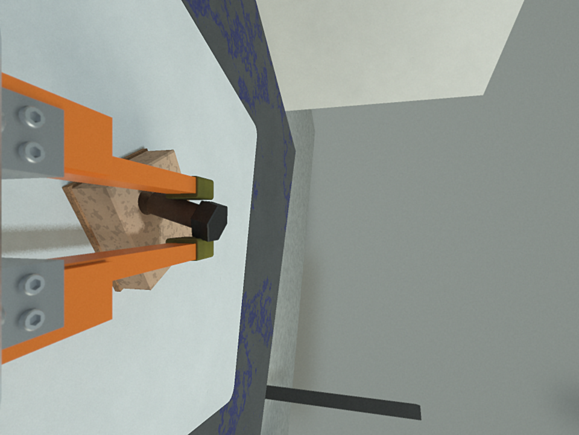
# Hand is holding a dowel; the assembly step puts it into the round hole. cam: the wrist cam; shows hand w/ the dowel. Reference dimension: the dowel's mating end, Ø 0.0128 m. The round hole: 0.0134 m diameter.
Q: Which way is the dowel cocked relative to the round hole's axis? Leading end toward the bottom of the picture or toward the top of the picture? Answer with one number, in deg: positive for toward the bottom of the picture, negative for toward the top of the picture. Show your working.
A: Leading end at (155, 202)
30 mm back along its center line: (204, 219)
If it were straight, that would be at (207, 202)
The difference has a component of 16.9 px toward the bottom of the picture
At about 1.96 px/mm, that's 16.9 / 1.96 = 8.6 mm
Its rear end leans asin(8.6 / 30) = 17° that way, so its leading end points toward the top of the picture
=> -17
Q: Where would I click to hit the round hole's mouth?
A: (146, 202)
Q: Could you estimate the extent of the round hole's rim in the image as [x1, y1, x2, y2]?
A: [137, 189, 155, 214]
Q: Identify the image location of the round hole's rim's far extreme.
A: (155, 202)
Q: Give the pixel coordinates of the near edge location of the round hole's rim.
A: (137, 202)
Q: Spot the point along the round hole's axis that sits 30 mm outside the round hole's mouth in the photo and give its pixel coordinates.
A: (198, 201)
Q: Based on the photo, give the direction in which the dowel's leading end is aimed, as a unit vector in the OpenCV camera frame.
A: [-0.93, -0.29, 0.22]
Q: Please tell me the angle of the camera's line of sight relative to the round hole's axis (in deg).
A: 52
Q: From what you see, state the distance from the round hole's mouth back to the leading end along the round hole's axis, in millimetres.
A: 3.9
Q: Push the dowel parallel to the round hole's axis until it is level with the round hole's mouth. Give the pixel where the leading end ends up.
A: (149, 202)
